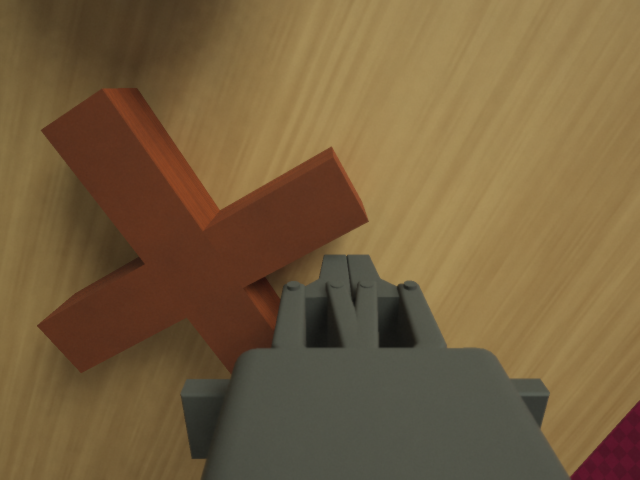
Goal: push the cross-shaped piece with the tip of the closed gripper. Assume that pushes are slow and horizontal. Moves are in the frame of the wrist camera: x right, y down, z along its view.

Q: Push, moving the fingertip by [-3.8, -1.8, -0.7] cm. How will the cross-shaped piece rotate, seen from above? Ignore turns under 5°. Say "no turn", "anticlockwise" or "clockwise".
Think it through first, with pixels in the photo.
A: The push goes from [346, 279] to [255, 237].
In the photo, it goes mostly left.
The center of mass is at [204, 261]. Projected to the push's height, it's at [199, 268].
The push's line passes above the center of mass.
Pushing left, above the center of mass, turns it counterclockwise.
Answer: anticlockwise

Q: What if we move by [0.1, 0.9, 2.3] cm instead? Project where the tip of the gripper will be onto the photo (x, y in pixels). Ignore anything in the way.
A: [344, 293]

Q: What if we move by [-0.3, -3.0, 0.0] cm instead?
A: [339, 210]
